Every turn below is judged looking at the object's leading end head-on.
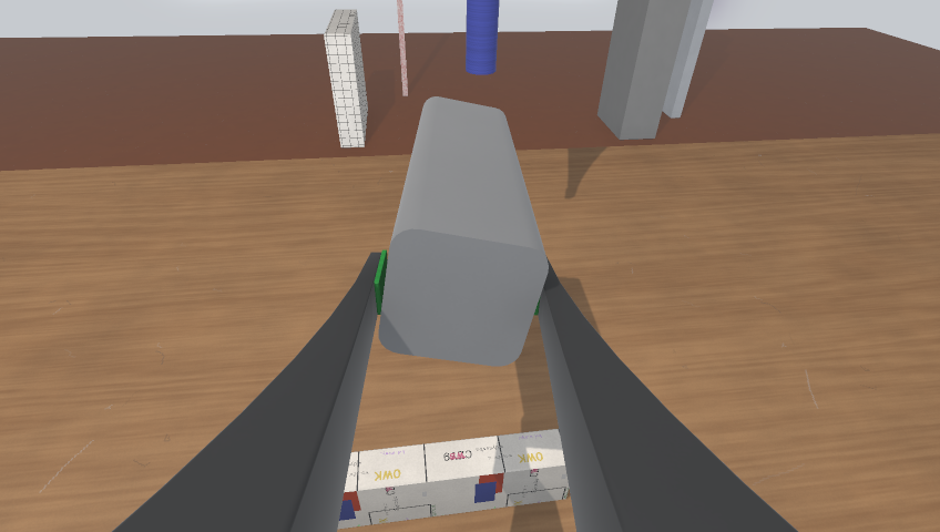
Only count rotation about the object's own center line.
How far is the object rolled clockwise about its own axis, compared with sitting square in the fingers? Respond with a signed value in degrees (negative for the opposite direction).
-10.3
